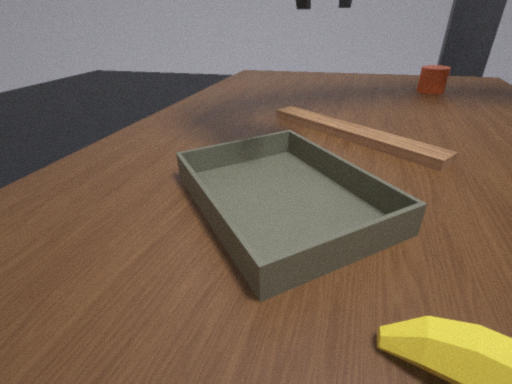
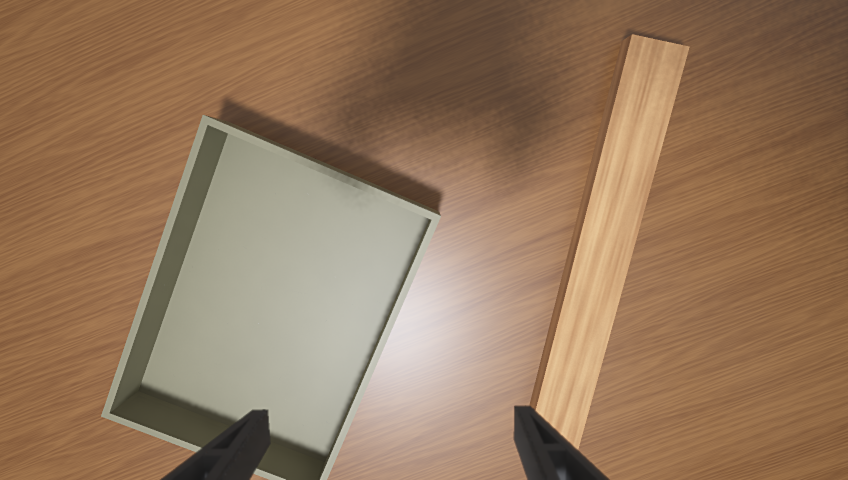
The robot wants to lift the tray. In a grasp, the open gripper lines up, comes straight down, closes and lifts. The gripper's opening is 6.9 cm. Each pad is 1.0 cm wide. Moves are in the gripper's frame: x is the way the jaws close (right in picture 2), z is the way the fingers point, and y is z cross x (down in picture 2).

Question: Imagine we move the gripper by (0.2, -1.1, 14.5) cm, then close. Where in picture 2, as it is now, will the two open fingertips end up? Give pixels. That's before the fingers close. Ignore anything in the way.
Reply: (354, 272) and (467, 270)

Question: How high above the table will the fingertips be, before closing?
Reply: 1.0 cm

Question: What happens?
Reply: It's held firmly, and lifts cleanly.

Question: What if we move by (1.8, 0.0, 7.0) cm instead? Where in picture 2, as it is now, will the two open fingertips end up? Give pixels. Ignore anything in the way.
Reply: (365, 334) and (521, 332)

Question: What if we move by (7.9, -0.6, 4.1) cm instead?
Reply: (516, 344) and (701, 342)

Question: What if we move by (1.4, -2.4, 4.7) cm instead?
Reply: (344, 296) and (524, 293)

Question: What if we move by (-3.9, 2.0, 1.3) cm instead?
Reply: (164, 461) and (381, 458)

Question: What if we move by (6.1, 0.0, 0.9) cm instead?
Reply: (480, 406) and (708, 403)

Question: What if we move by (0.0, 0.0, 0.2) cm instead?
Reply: (272, 421) and (512, 418)

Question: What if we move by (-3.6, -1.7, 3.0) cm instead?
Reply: (193, 333) and (393, 330)

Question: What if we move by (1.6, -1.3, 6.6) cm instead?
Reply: (359, 310) and (520, 307)
